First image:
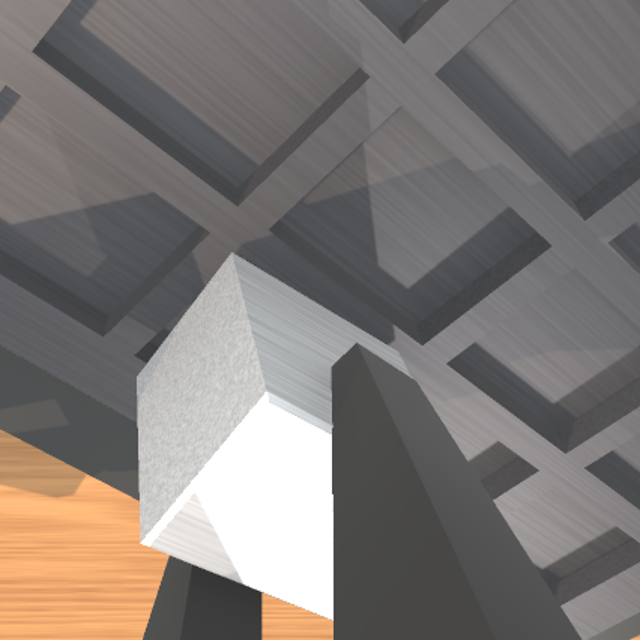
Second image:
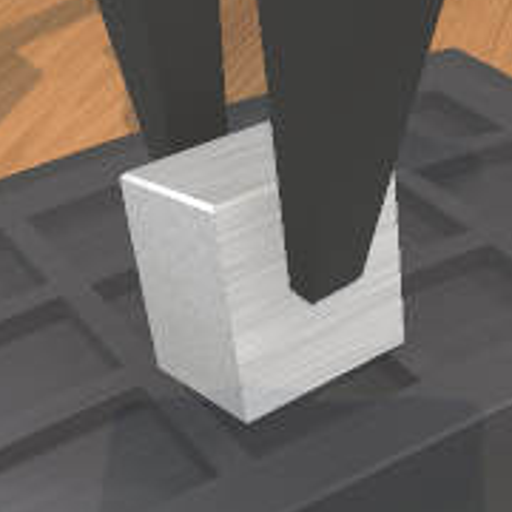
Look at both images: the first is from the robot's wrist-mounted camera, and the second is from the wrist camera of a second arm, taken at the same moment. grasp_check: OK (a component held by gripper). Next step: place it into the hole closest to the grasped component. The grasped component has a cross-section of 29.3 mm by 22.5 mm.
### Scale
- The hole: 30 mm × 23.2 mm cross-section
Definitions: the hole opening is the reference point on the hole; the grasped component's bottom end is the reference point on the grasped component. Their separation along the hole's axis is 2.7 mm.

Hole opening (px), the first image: (266, 361)
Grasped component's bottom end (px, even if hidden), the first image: (269, 361)
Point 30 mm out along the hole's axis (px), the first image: (272, 533)
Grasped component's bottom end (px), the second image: (281, 357)
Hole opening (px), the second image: (295, 375)
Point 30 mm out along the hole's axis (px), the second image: (297, 204)
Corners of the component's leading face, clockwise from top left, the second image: (165, 370), (308, 302), (398, 345), (248, 423)
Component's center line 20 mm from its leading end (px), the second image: (265, 236)
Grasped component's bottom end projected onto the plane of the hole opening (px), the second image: (281, 371)
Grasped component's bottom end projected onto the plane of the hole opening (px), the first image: (269, 348)
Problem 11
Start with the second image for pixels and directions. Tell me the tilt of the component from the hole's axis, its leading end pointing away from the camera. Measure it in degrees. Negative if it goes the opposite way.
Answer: -9
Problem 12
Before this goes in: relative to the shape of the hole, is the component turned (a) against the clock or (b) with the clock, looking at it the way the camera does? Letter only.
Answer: a
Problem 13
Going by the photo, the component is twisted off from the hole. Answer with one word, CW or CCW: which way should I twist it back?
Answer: CW
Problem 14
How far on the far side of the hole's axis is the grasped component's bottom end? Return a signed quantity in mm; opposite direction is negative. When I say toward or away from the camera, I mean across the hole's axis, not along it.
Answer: +1
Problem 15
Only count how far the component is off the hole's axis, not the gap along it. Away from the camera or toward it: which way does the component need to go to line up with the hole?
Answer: toward
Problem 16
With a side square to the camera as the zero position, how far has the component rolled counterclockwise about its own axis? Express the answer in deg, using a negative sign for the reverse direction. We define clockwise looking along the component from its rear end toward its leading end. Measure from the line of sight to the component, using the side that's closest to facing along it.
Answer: +34
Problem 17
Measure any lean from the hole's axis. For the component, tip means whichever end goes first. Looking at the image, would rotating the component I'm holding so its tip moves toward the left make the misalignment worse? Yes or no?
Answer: No
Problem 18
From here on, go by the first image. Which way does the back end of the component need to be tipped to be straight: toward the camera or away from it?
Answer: The back end needs to be tipped away from the camera.
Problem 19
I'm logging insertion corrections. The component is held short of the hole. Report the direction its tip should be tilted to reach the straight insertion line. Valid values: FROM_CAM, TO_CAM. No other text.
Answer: TO_CAM
